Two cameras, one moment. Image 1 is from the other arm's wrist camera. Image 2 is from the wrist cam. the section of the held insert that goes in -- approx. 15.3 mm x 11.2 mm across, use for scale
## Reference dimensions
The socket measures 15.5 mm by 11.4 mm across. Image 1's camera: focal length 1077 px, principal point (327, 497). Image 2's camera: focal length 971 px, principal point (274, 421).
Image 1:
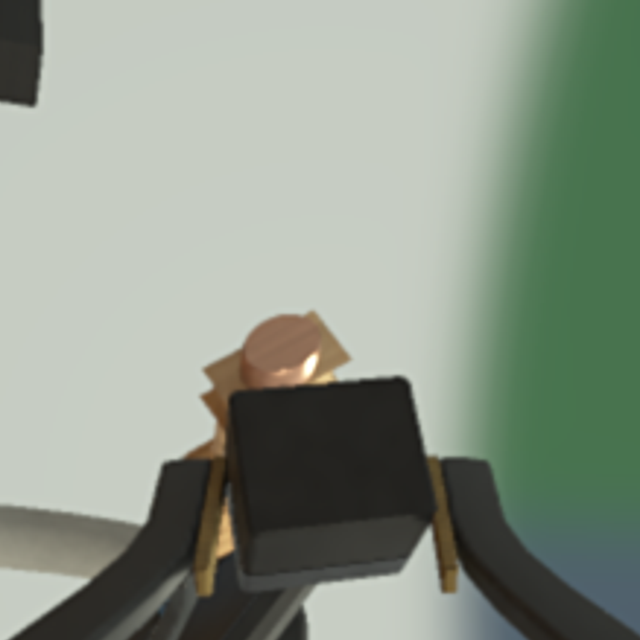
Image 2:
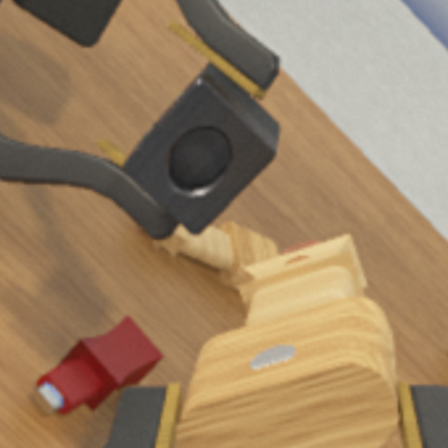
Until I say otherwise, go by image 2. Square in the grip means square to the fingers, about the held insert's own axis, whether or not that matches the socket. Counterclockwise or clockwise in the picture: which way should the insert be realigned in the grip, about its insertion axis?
clockwise
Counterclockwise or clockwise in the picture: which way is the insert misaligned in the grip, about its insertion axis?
counterclockwise
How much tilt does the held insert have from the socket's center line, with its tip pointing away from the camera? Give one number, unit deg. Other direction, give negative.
-1.4
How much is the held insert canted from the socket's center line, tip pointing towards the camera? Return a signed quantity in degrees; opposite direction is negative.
1.4
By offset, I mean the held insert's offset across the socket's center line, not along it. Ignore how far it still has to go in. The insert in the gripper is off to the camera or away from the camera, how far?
Away from the camera, 17 mm.
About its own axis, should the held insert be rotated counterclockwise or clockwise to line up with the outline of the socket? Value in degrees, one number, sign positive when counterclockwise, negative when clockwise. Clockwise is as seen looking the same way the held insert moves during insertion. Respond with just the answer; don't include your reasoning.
26.0
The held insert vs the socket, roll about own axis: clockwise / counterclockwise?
Clockwise
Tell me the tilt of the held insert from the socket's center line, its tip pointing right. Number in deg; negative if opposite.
1.3
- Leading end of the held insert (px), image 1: (282, 342)
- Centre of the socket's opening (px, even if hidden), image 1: (312, 517)
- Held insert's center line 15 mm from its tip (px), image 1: (273, 383)
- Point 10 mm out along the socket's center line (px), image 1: (305, 538)
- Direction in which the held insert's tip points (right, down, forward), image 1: [0.15, -0.38, -0.91]
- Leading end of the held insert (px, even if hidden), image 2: (306, 264)
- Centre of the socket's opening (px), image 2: (198, 161)
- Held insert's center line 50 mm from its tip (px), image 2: (293, 363)
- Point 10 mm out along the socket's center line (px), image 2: (192, 173)
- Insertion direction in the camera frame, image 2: [0.05, -0.49, 0.87]
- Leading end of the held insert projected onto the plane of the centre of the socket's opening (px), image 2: (306, 264)
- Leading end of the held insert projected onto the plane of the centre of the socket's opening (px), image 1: (283, 341)
